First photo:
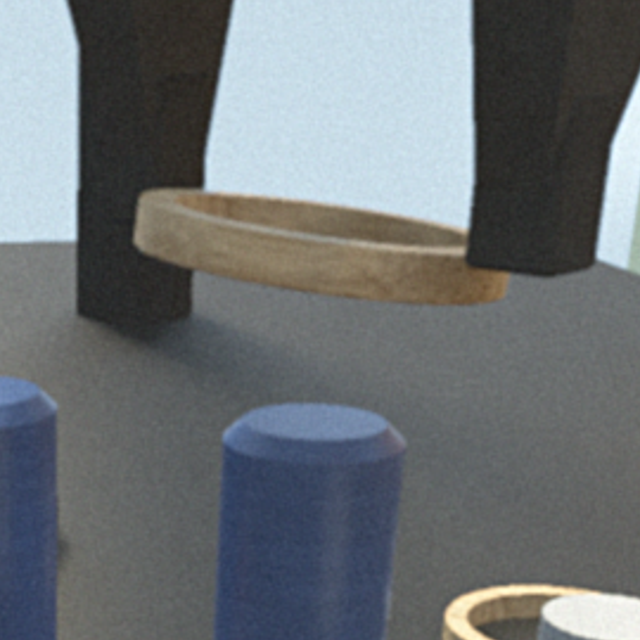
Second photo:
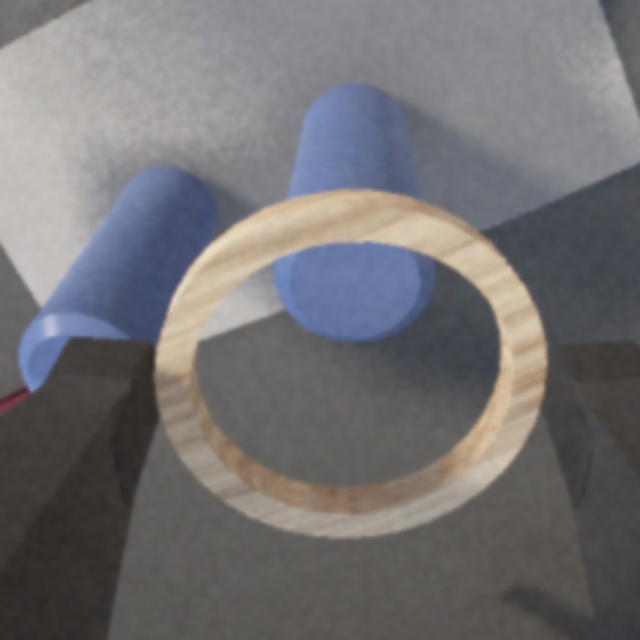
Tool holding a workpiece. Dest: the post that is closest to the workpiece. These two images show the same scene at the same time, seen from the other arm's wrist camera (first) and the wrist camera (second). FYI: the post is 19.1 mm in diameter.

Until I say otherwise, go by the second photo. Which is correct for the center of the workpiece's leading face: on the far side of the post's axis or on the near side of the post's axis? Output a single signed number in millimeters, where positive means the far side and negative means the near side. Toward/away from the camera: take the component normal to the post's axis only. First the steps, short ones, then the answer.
The second photo: leading end at (350, 368), post at (354, 283)
The first photo: leading end at (317, 267), post at (314, 421)
Let g be the gap along the axis, d the offset away from the second photo's camera, and s the offset to the right in the second photo
s ≈ -0.4 mm
In the second photo it looks 8.5 mm out along the axis: 0.49 g + 0.87 d = 8.5
In the first photo it looks 15.1 mm out along the axis: 0.97 g - 0.19 d - 0.14 s = 15.1
Solving: g = 15.7 mm, d = 0.9 mm
Final answer: 0.9

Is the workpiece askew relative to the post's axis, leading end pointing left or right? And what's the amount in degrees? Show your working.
Leading end at (350, 368)
10 mm back along its center line: (358, 423)
If it were straight, that would be at (350, 432)
The difference has a component of 8.7 px right
At about 11.46 px/mm, that's 8.7 / 11.46 = 0.8 mm
Its back end leans asin(0.8 / 10) = 5° that way, so its leading end points left
Final answer: 5° left

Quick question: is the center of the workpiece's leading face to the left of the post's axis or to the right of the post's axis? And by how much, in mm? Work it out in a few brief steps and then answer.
Leading end at (350, 368), post at (354, 283)
Gap along the axis ≈ 15.7 mm
Pushed straight on, it lands at (351, 290)
Its miss has a component of 3.2 px left
Scale that way ≈ 8.63 px/mm
Offset = 3.2 / 8.63 = 0.4 mm
Final answer: 0.4 mm left

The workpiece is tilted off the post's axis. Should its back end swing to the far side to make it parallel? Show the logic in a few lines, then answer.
Leading end at (350, 368)
10 mm back along its center line: (358, 423)
If it were straight, that would be at (350, 432)
The difference has a component of 8.0 px to the near side
At about 8.58 px/mm, that's 8.0 / 8.58 = 0.9 mm
Its back end leans asin(0.9 / 10) = 5° that way, so its leading end points to the far side
Final answer: Yes
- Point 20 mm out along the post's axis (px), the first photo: (329, 222)
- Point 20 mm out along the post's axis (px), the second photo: (354, 386)
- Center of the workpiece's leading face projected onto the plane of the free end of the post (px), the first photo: (306, 422)

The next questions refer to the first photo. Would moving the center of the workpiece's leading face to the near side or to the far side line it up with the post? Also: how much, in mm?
0.5 mm to the far side
